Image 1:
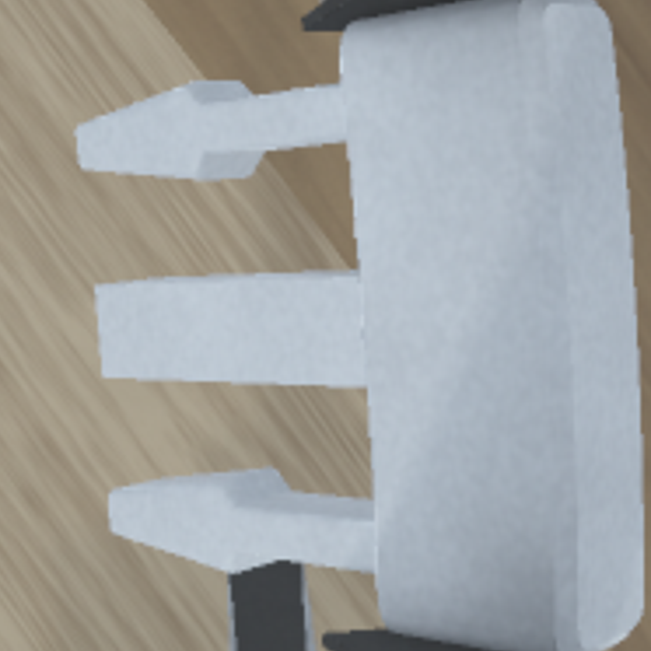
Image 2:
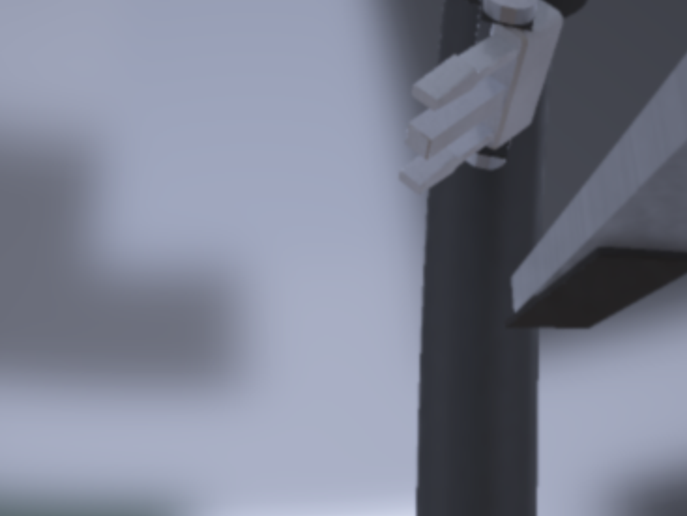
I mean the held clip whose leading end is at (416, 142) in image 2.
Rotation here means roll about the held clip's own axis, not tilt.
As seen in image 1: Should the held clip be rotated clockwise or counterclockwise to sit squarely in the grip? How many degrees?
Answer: 5 deg clockwise
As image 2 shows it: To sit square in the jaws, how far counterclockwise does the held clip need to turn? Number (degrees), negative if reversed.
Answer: 5
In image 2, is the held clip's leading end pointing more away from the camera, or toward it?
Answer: Toward
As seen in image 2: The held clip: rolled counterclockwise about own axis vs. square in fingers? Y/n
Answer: No
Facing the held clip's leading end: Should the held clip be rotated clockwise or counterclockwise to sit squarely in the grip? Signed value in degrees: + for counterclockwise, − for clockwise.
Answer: 5
